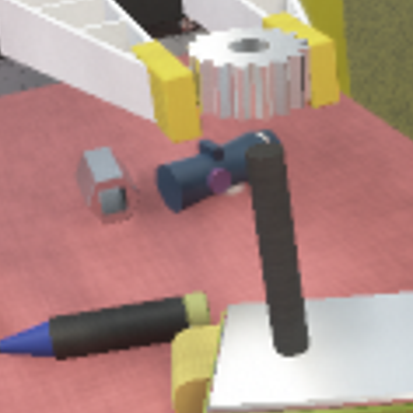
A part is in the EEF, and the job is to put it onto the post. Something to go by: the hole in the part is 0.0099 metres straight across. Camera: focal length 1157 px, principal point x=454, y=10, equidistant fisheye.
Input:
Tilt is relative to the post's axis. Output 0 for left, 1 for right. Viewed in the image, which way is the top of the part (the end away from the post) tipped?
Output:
1

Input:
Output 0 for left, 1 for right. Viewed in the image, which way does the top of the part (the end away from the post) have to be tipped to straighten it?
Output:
0

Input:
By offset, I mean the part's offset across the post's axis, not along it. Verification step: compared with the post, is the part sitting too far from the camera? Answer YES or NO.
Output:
YES

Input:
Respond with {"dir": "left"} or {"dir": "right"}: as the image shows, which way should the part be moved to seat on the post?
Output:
{"dir": "right"}

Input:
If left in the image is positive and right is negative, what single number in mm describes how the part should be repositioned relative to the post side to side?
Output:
-1.6 mm

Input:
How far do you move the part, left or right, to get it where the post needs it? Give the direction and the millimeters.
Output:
1.6 mm right
